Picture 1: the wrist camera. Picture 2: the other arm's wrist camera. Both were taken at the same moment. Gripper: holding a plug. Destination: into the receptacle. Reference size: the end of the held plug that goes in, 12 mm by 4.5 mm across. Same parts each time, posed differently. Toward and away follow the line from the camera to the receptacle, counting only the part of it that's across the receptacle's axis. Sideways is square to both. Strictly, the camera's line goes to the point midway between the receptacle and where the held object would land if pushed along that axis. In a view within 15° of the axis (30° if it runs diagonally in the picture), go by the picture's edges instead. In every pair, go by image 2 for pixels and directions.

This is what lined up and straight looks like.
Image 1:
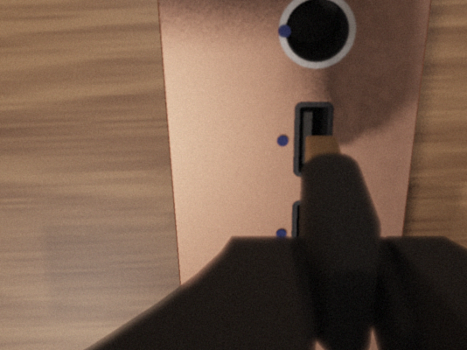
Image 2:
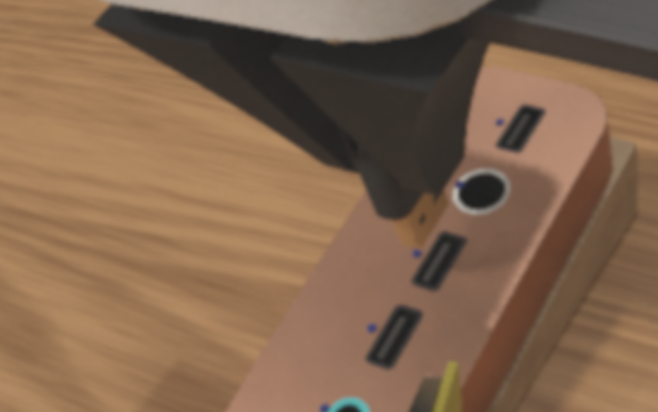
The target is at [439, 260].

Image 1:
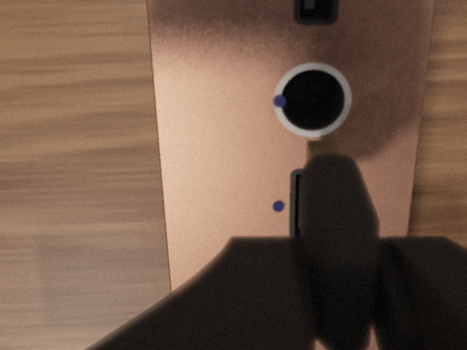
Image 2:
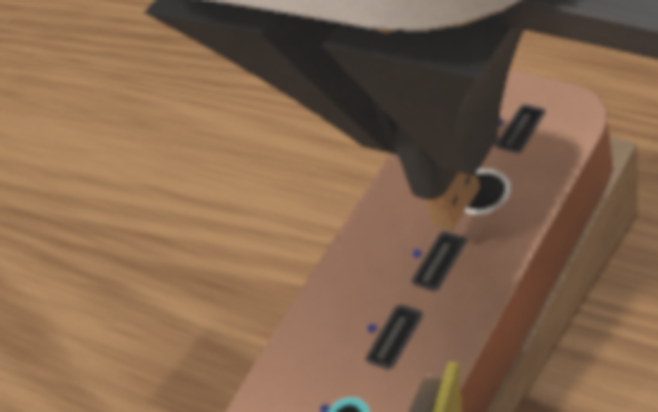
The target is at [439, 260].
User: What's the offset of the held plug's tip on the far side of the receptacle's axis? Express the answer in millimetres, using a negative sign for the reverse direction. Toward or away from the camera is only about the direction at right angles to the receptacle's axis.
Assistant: 5.9
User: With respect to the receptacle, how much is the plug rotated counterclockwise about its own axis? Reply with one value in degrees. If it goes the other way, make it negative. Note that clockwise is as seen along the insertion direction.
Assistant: 0
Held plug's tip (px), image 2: [456, 206]
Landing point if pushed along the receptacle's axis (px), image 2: [463, 227]

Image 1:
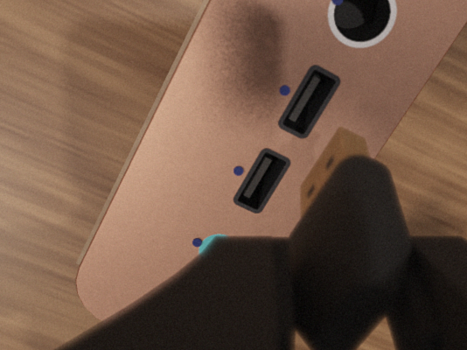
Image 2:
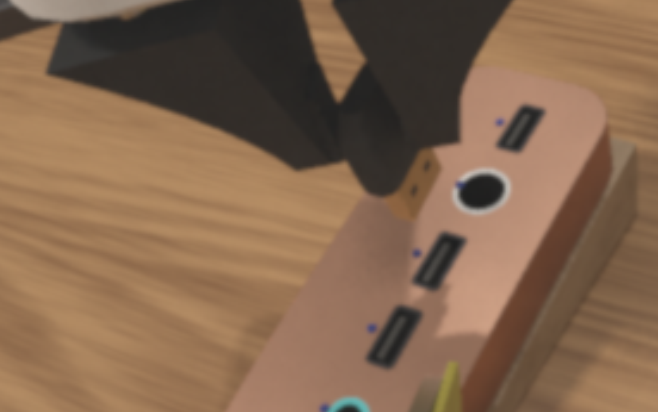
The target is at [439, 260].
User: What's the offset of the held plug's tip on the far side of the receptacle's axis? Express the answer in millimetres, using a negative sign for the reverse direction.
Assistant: -2.2
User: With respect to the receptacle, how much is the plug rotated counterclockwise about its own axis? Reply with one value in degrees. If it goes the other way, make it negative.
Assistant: 1
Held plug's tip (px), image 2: [418, 192]
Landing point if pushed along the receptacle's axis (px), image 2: [446, 267]
